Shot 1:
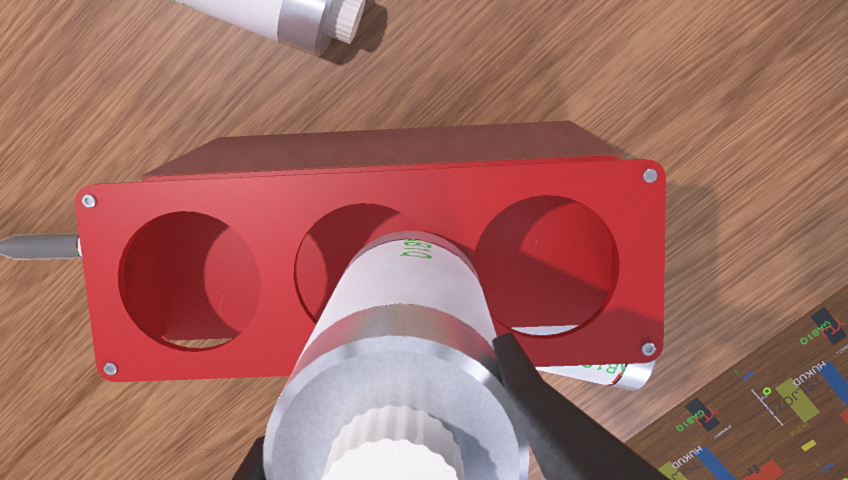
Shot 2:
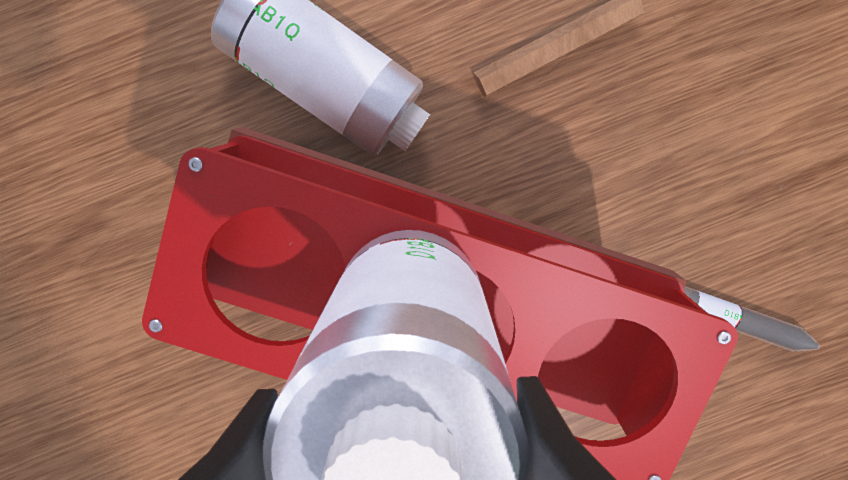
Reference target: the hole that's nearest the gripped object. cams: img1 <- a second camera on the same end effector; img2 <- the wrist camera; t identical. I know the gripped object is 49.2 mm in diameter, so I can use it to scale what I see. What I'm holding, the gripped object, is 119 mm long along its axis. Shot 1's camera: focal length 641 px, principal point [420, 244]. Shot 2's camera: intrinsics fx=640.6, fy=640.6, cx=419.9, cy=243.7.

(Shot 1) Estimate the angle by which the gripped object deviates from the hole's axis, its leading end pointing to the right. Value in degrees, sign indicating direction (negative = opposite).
-1
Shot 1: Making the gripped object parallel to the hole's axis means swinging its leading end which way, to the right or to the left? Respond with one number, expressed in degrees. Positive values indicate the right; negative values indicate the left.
+1
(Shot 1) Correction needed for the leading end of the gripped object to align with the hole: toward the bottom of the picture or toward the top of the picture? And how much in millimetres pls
up, 7.9 mm
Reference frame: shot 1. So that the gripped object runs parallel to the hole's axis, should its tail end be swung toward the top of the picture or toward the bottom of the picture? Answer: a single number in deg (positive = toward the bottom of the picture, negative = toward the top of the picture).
-2
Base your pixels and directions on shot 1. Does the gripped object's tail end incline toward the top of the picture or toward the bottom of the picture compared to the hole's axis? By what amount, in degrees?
down, 2 degrees
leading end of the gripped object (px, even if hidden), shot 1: [410, 299]
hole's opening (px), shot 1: [365, 275]
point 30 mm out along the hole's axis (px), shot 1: [355, 296]
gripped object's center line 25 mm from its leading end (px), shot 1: [408, 322]
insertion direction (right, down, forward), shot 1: [0.02, -0.16, 0.99]
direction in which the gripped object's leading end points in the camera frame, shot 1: [0.01, -0.20, 0.98]
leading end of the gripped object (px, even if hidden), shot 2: [410, 299]
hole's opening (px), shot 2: [443, 332]
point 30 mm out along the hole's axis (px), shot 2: [445, 369]
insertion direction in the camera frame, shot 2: [0.01, -0.24, 0.97]
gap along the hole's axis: 2.0 mm
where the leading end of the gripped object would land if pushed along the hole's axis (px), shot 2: [410, 297]
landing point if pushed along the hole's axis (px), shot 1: [410, 298]
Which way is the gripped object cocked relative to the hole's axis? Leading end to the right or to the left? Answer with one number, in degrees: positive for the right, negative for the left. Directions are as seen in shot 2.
0
